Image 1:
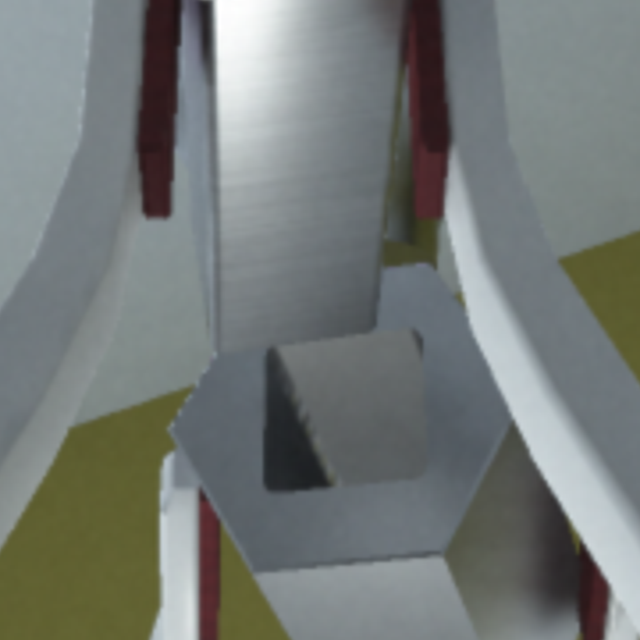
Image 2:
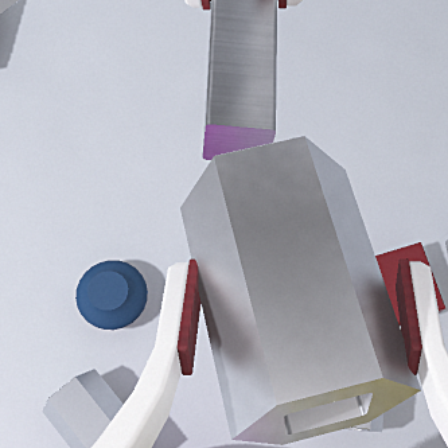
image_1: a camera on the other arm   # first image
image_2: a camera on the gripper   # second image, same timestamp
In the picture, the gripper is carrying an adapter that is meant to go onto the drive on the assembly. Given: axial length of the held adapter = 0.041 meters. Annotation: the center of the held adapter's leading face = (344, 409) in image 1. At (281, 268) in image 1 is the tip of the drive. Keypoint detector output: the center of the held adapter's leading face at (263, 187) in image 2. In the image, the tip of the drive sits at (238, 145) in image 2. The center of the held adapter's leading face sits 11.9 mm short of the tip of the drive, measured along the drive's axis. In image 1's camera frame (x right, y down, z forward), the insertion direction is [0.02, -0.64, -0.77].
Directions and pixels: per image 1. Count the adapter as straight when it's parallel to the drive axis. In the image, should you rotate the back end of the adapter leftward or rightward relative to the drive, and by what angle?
Leftward, 14.9°
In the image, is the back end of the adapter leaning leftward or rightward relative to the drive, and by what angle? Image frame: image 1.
Rightward, 14.9°
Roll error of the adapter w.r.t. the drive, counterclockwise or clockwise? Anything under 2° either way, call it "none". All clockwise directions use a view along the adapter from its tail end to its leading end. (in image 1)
Counterclockwise
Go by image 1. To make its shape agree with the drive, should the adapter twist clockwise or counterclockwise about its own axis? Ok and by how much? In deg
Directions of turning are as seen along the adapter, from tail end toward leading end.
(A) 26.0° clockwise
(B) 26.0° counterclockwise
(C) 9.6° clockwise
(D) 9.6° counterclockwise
C
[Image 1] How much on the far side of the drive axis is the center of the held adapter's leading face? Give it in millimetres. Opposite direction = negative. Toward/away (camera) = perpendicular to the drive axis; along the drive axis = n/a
-5.6
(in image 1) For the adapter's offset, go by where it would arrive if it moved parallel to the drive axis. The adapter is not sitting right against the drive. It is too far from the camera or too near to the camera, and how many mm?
Too near to the camera, by 5.6 mm.
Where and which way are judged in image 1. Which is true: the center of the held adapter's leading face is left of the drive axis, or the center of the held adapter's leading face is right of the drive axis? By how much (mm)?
5.5 mm right
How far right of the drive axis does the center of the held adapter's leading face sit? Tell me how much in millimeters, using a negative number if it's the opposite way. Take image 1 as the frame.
5.5
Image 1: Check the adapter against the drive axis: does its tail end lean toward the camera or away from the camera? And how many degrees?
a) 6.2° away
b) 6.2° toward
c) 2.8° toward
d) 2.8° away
c
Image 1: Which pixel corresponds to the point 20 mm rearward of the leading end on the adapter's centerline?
(393, 519)
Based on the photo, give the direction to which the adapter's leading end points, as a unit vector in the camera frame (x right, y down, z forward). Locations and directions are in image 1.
[-0.24, -0.67, -0.71]
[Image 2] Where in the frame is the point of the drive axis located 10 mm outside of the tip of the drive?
(236, 193)
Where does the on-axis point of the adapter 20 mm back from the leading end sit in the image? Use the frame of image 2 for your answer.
(292, 290)
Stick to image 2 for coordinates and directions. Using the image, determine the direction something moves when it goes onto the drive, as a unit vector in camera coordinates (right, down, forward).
[0.01, -0.93, 0.37]
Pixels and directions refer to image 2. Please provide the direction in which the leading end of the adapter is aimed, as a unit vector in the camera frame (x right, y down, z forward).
[-0.25, -0.87, 0.42]
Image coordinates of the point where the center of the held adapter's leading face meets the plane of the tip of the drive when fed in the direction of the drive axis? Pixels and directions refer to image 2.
(264, 127)
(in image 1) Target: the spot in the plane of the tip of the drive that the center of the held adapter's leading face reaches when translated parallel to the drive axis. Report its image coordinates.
(350, 340)
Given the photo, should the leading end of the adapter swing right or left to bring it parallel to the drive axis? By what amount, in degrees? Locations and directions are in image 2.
14.4° right
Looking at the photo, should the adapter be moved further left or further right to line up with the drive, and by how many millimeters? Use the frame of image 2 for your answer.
Further left, 4.7 mm
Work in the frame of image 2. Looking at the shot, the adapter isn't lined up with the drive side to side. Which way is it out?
Right
